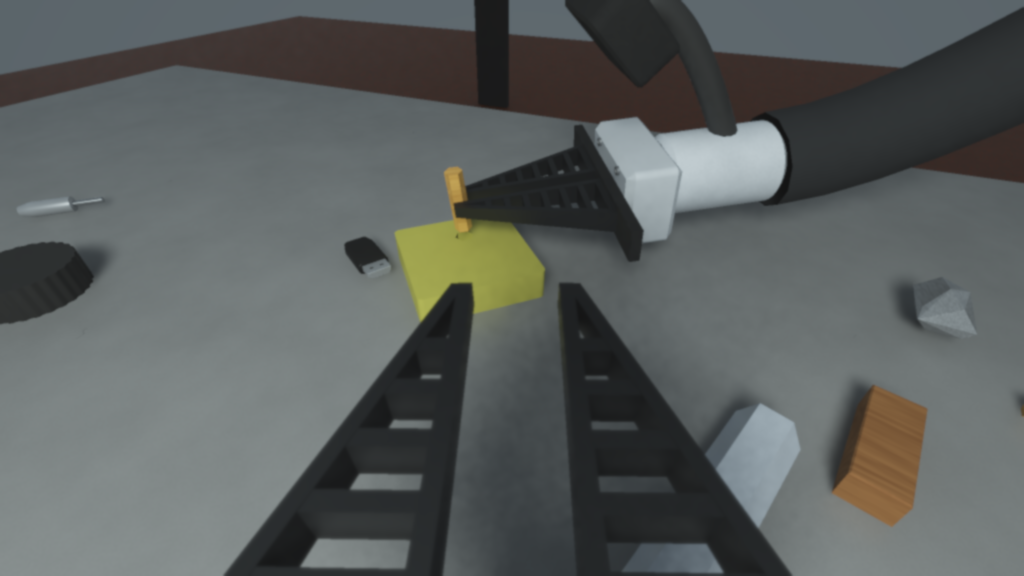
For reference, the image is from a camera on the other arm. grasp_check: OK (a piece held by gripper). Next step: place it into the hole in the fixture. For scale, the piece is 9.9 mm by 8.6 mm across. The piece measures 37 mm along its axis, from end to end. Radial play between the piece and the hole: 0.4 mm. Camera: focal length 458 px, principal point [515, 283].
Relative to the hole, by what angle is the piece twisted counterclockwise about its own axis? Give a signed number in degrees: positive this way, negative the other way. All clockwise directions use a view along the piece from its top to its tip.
-14

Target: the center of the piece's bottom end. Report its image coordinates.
[463, 227]

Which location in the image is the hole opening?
[464, 235]

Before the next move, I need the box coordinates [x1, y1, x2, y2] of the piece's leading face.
[455, 222, 471, 232]

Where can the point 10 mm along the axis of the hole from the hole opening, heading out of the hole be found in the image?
[463, 221]

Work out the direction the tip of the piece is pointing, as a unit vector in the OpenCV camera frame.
[0.08, 0.73, 0.68]

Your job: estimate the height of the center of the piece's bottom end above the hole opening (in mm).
5.3

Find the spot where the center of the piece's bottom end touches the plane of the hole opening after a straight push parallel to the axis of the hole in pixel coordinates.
[464, 235]
